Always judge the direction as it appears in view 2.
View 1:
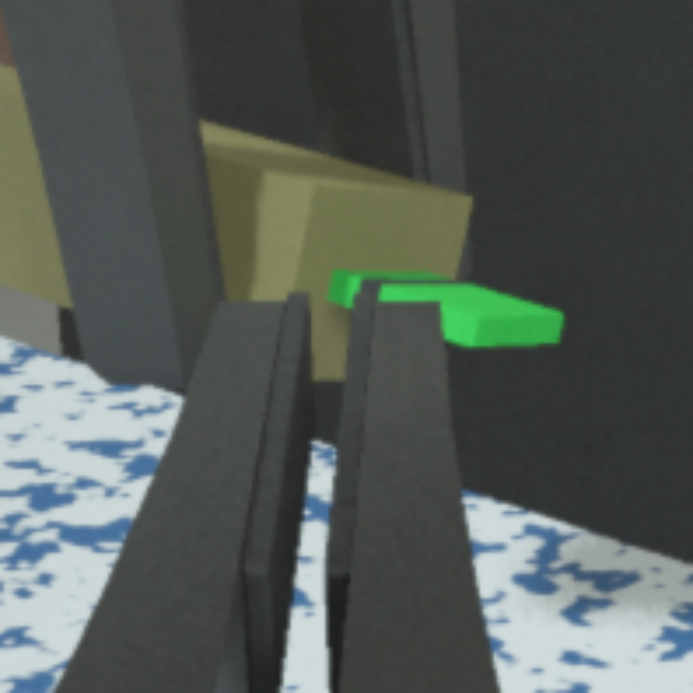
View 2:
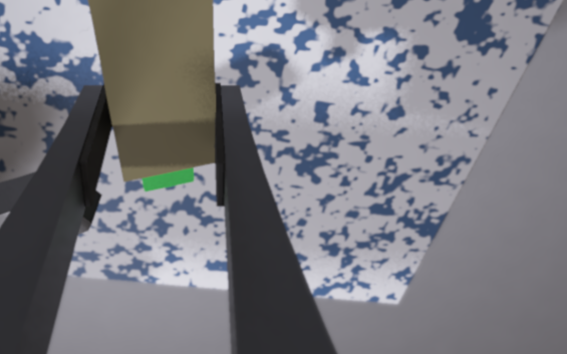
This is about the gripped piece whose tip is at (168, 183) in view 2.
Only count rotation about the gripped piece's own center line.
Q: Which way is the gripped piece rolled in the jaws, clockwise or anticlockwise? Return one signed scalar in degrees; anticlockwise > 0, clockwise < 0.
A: +14
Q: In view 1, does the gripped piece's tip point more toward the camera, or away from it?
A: Toward
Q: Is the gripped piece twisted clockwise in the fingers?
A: No
